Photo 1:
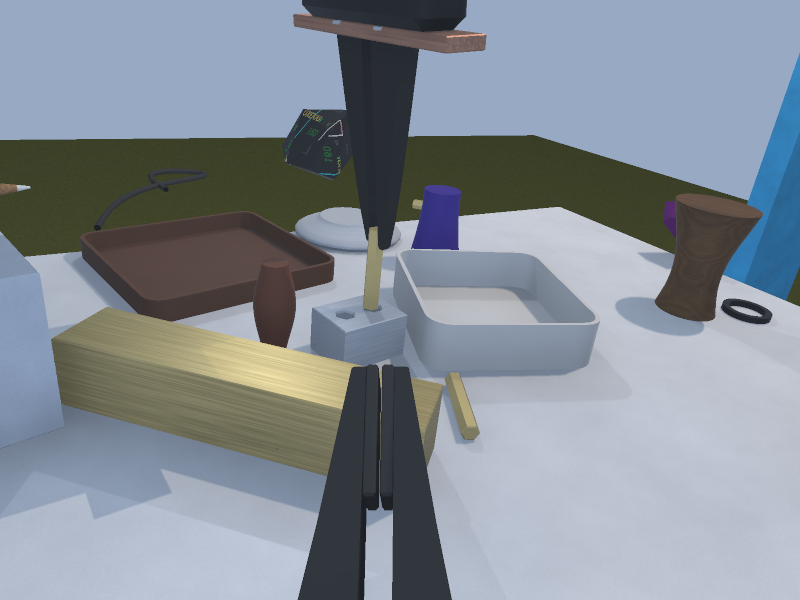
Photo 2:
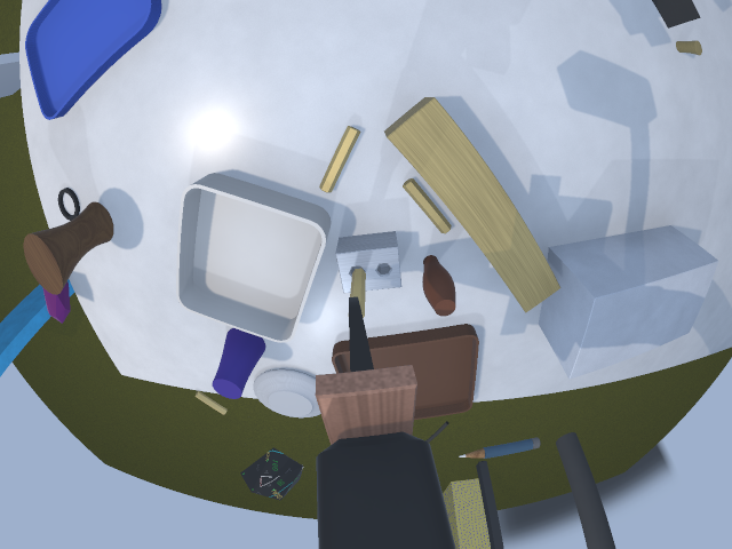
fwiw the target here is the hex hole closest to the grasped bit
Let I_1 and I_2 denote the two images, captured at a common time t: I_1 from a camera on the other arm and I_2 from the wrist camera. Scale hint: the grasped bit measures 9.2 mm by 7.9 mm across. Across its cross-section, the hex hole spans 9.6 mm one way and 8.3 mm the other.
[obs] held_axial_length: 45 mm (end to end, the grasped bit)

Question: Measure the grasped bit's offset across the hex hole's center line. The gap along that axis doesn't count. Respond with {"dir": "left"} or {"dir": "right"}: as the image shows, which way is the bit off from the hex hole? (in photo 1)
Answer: {"dir": "left"}

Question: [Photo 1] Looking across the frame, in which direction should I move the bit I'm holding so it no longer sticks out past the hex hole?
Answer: To the right.

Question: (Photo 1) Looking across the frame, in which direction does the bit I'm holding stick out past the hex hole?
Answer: To the left.
